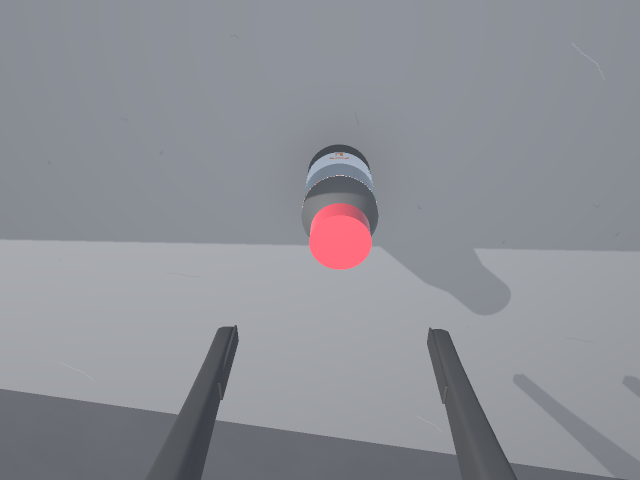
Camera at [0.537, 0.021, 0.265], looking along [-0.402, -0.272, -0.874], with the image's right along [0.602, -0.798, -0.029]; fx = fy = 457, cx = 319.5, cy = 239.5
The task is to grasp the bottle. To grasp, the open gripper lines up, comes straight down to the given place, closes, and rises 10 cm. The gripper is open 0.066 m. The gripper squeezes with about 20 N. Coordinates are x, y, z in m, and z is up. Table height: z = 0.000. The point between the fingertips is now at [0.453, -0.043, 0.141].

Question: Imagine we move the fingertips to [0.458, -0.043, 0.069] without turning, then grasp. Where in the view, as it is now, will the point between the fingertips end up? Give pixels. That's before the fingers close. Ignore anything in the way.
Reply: [339, 228]

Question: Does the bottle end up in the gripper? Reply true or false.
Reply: true

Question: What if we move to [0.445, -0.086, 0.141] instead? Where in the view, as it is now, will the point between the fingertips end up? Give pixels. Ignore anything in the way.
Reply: [409, 400]

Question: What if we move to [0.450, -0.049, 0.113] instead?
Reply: [339, 299]

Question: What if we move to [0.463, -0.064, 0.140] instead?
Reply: [396, 342]

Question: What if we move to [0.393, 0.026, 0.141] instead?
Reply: [78, 342]
